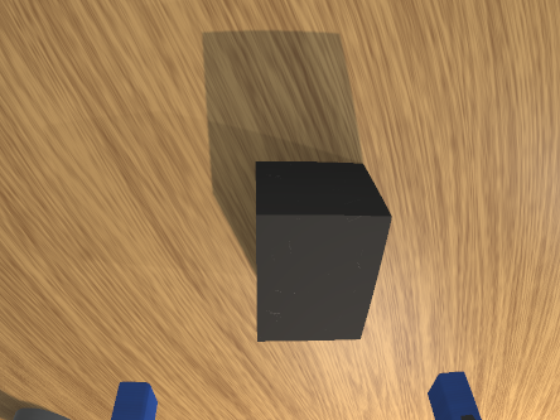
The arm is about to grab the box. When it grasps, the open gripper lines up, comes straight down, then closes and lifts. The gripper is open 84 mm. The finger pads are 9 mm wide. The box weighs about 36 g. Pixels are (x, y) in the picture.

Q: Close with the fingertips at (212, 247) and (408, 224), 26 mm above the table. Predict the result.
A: It's held firmly, and lifts cleanly.
